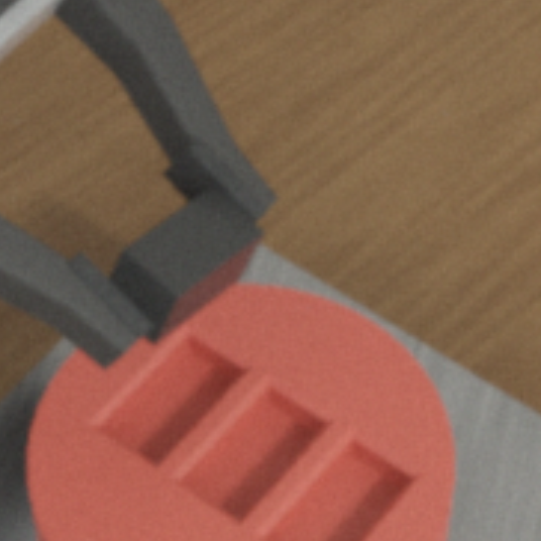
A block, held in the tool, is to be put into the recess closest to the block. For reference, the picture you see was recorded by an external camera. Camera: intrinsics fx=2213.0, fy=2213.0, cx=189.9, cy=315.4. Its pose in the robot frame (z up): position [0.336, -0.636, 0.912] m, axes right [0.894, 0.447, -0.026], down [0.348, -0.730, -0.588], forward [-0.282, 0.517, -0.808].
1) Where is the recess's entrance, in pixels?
(172, 393)
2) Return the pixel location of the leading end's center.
(169, 291)
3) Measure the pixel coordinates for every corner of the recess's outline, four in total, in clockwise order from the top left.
(188, 329), (244, 365), (155, 460), (98, 421)
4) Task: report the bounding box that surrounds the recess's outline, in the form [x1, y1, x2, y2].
[98, 329, 244, 460]
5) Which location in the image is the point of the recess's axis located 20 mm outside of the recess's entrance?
(169, 351)
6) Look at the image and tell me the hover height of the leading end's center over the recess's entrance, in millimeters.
47.6 mm
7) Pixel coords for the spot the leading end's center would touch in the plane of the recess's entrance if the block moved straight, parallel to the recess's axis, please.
(175, 395)
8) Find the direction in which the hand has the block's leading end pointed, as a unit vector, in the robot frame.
[-0.28, -0.25, -0.93]
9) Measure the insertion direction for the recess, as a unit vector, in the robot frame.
[0.00, 0.00, -1.00]
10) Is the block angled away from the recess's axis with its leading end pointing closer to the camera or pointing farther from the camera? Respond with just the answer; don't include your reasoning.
Closer
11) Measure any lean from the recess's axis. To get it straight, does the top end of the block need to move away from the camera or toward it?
Toward
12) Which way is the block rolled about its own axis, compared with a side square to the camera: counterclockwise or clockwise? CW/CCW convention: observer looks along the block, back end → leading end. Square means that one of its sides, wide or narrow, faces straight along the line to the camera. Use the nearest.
Clockwise
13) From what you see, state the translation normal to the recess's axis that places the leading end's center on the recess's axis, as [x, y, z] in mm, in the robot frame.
[-1.1, 0.2, 0.0]
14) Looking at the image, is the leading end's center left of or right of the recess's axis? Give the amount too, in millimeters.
Right, 0.8 mm
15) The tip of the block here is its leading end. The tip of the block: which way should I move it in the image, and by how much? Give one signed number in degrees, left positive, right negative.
-21°
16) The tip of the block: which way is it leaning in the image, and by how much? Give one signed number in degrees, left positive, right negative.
21°
